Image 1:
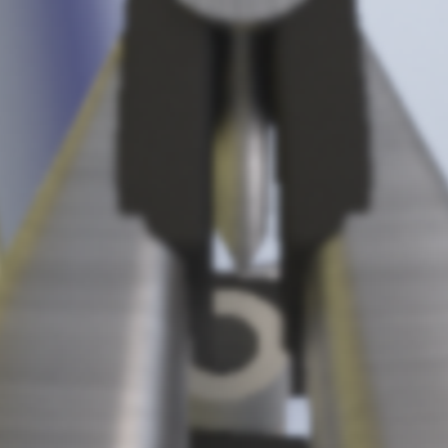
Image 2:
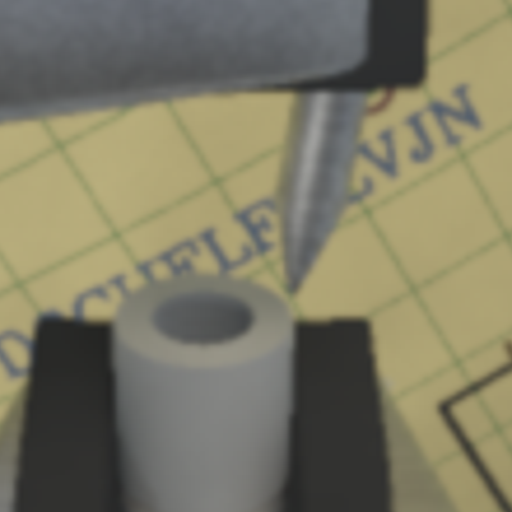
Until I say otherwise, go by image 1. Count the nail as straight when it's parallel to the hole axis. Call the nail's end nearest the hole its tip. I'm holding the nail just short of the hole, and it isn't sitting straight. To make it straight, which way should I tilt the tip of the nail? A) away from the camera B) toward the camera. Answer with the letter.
A

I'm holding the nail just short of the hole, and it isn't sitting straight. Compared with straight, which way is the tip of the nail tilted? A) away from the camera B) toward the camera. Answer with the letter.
B

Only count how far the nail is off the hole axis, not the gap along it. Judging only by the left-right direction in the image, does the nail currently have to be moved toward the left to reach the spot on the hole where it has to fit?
Yes

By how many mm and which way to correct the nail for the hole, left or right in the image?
2 mm left

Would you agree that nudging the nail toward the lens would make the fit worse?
No
